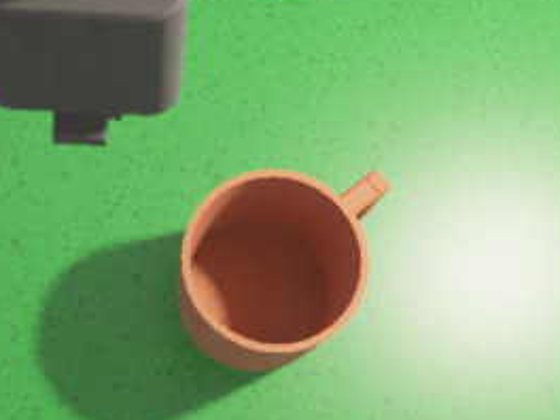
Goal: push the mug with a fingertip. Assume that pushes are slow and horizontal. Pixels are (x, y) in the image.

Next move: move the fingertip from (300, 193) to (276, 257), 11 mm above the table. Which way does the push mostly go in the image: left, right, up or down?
down

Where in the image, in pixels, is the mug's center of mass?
(271, 273)

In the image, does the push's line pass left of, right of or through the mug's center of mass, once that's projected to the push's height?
Through it

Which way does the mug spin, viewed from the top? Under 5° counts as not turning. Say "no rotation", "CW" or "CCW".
no rotation
